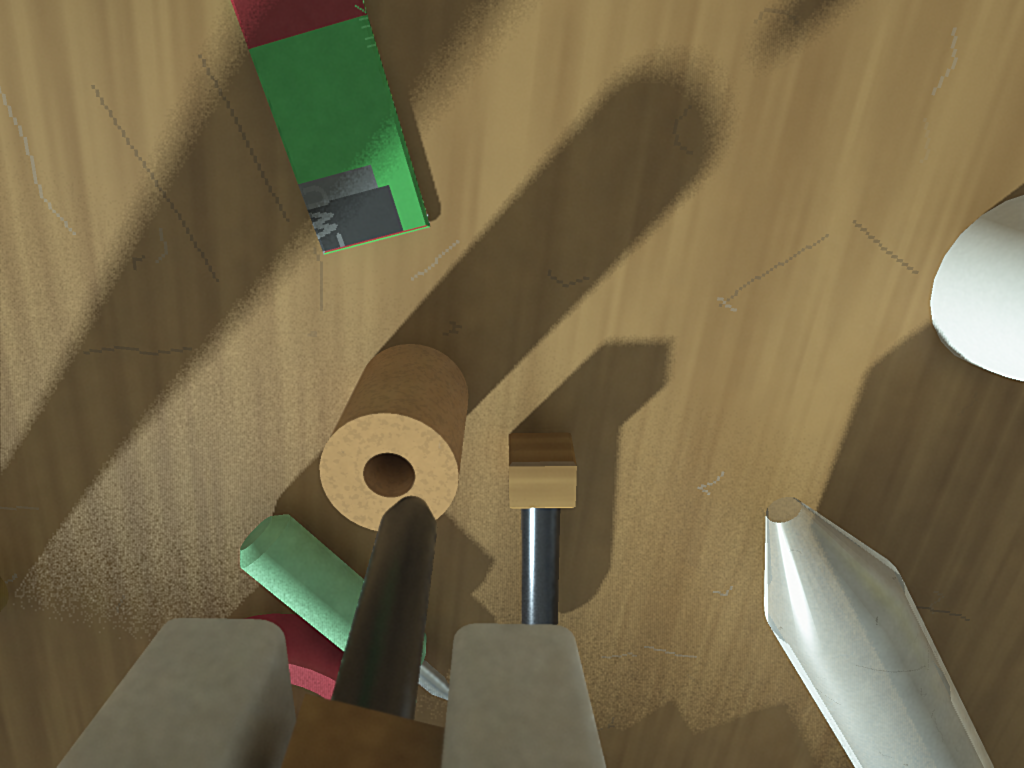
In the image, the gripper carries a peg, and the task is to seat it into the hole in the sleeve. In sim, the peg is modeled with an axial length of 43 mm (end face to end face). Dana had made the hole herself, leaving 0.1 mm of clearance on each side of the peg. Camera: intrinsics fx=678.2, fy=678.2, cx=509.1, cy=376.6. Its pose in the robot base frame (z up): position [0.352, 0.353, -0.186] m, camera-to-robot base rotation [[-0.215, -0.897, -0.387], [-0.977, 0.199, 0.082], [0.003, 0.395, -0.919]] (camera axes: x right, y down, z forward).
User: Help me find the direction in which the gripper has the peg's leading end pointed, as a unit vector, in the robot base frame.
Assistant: [-0.08, 0.05, -1.00]
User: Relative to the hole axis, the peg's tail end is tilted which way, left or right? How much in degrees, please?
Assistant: 0°
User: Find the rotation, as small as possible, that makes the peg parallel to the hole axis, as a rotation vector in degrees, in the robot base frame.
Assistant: [-3, -4, 0]
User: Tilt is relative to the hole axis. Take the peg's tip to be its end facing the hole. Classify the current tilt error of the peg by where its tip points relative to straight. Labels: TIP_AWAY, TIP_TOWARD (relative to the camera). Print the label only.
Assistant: TIP_AWAY
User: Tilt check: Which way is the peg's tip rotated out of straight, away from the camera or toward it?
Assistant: The tip is rotated 5° away from the camera.
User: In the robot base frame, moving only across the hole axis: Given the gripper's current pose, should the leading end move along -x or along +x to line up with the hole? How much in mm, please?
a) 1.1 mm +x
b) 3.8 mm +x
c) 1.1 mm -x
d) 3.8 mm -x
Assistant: a
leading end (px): (411, 510)
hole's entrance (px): (389, 475)
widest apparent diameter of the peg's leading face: 34 px
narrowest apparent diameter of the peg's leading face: 30 px
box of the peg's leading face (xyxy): [394, 495, 428, 525]
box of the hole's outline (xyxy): [363, 452, 415, 497]
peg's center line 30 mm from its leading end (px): (372, 707)
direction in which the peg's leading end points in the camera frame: [-0.04, -0.31, 0.95]
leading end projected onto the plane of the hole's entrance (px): (419, 477)
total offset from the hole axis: 3.9 mm
